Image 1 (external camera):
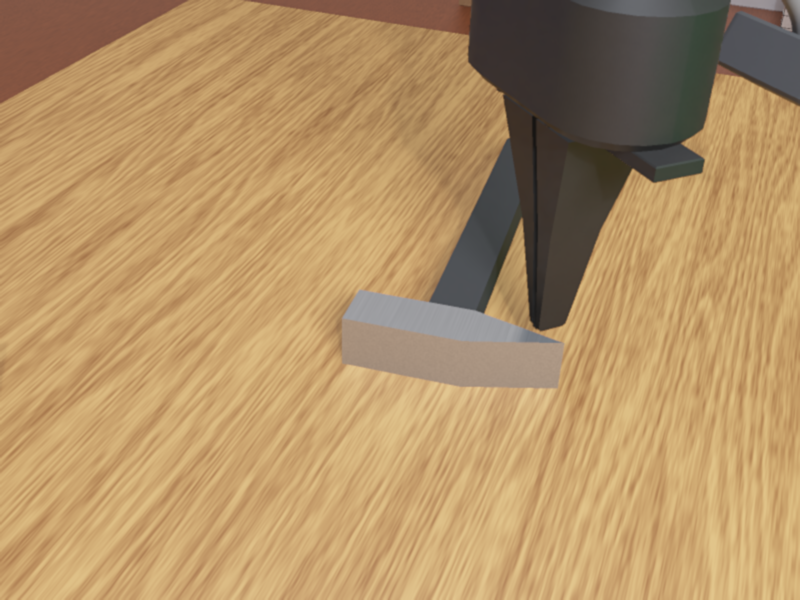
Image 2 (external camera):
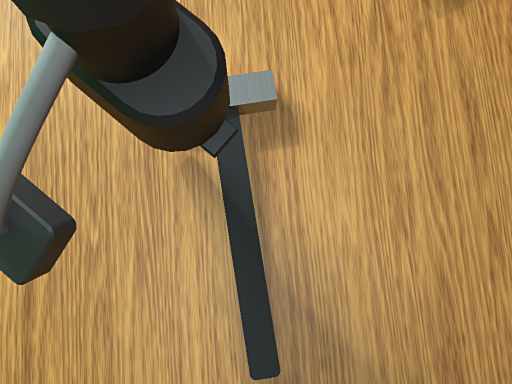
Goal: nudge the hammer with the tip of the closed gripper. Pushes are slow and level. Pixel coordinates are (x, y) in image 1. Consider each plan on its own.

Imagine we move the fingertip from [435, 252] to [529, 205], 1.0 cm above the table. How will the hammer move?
It slides, and turns clockwise by about 15° (seen from above).

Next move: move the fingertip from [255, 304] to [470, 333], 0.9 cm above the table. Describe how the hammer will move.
It slides along with almost no turn.

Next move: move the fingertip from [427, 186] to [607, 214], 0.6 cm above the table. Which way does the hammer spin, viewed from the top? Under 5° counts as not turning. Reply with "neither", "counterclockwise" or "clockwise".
clockwise

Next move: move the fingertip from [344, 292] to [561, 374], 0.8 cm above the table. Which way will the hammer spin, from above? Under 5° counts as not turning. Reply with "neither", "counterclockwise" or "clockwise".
clockwise

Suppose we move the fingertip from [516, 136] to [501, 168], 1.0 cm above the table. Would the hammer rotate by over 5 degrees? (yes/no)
no

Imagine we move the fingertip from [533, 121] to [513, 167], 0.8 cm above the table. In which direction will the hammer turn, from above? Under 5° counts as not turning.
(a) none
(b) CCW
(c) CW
a

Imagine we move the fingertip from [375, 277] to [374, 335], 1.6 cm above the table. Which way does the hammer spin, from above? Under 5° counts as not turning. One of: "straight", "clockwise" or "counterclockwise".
counterclockwise

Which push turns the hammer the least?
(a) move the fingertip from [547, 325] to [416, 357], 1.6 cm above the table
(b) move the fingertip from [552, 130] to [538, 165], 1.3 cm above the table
(b)
